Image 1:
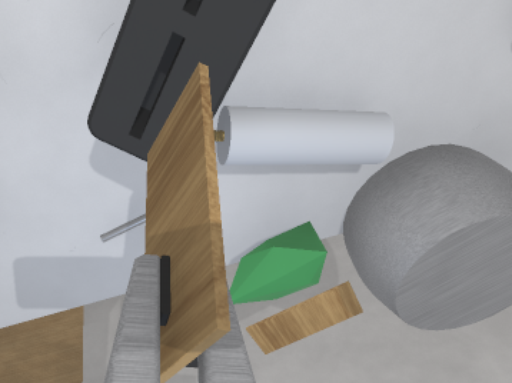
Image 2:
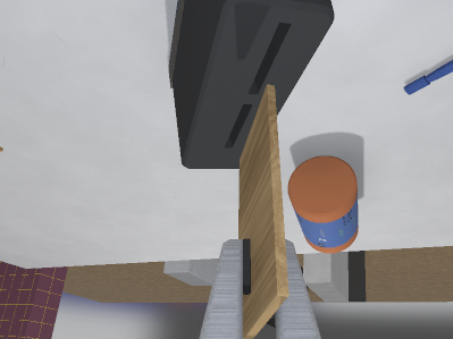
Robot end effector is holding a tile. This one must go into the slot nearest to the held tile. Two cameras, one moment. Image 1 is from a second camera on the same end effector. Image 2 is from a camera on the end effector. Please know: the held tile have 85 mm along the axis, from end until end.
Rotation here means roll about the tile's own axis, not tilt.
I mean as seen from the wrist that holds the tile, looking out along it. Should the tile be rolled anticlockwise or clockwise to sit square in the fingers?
Anticlockwise
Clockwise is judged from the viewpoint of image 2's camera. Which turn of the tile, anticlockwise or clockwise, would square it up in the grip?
Anticlockwise
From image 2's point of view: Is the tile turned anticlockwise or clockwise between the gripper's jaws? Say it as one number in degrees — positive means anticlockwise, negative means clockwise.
-16
